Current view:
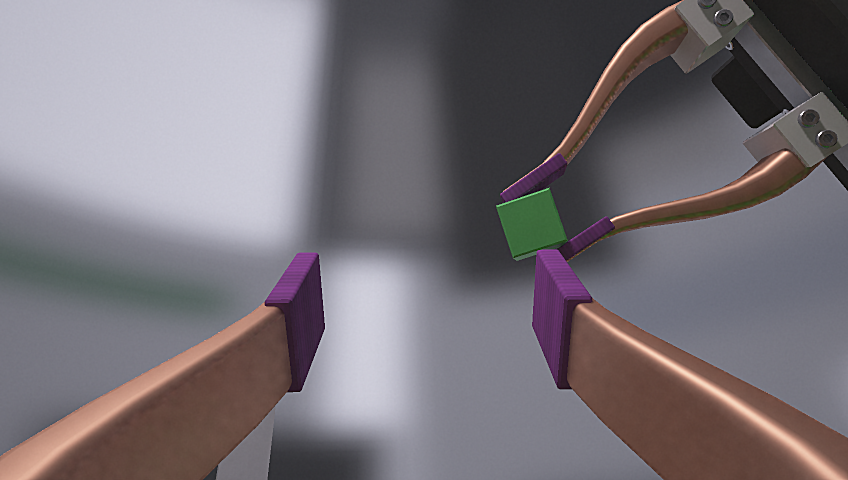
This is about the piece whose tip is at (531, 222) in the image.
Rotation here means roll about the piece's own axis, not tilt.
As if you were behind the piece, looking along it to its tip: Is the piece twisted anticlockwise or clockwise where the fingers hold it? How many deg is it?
16° anticlockwise
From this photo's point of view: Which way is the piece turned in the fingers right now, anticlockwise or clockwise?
clockwise
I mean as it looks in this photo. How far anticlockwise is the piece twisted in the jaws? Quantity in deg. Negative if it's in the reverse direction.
-16
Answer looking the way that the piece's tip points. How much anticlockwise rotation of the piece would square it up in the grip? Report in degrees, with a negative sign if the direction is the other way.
-16
